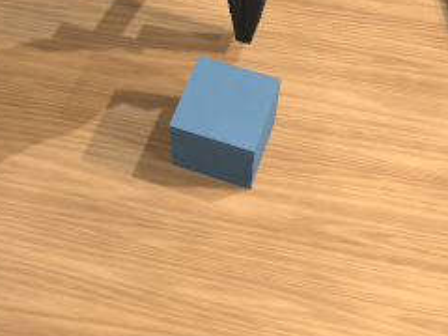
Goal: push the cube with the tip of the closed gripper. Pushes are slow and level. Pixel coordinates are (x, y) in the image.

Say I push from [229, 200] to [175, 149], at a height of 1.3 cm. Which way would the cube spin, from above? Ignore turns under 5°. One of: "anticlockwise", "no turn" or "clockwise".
clockwise
